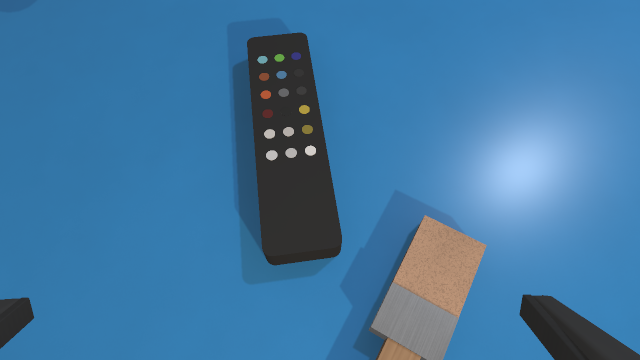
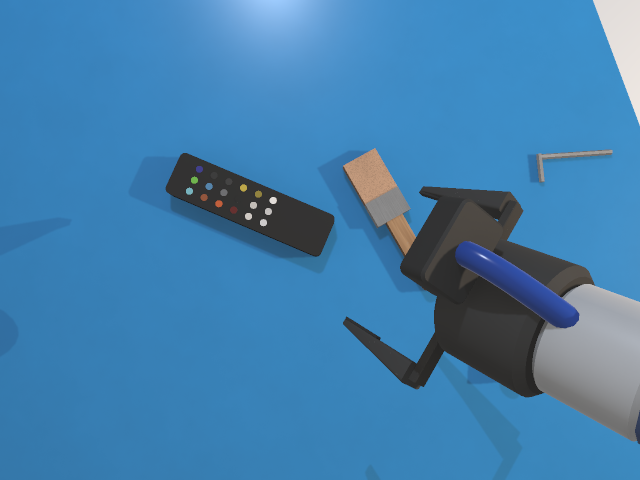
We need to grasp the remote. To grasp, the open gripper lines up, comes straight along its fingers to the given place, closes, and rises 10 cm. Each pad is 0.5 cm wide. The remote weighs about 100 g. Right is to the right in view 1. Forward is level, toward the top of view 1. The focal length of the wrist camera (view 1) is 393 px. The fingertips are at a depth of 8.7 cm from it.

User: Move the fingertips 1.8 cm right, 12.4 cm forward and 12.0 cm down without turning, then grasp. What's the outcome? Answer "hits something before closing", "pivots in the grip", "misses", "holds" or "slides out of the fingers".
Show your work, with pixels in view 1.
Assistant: Open fingertips: (249, 140) and (419, 138)
Their height above the table: 1.4 cm
Way in: clear.
The fingers overlap it by 0.8 cm from their tips.
Width at the pads: 4.7 cm
Once gripped, the pads press on it about 15° from head-on.
Weight: about 100 g
Center of mass: (288, 134)
The pads can hold that.
Answer: holds
